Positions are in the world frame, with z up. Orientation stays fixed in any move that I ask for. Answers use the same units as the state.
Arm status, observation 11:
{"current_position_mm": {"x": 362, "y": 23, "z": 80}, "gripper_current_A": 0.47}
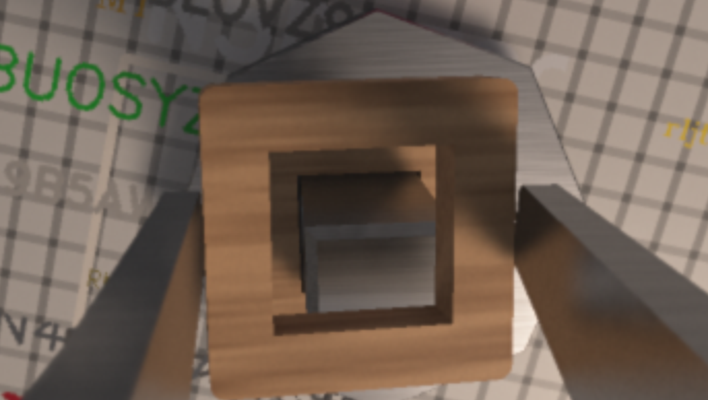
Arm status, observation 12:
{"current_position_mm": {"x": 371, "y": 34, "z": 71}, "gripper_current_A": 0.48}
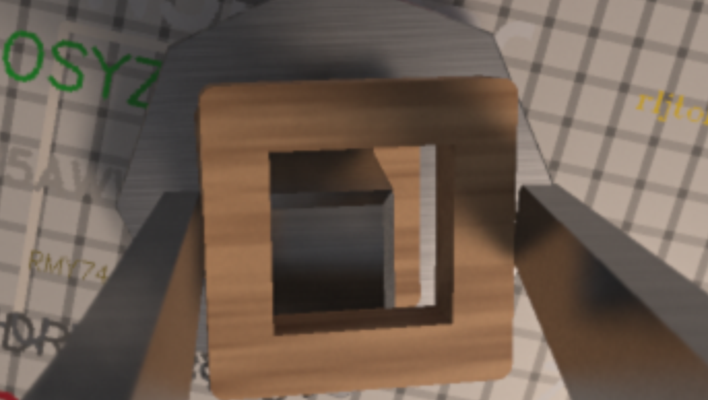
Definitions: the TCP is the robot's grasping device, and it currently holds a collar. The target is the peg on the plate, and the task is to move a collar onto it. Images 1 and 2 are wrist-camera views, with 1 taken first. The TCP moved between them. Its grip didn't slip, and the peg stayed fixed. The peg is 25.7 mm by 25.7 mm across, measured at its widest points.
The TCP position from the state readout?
{"x": 371, "y": 34, "z": 71}

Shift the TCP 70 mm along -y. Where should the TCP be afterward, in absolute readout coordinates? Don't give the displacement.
{"x": 371, "y": -36, "z": 71}

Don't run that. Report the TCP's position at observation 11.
{"x": 362, "y": 23, "z": 80}
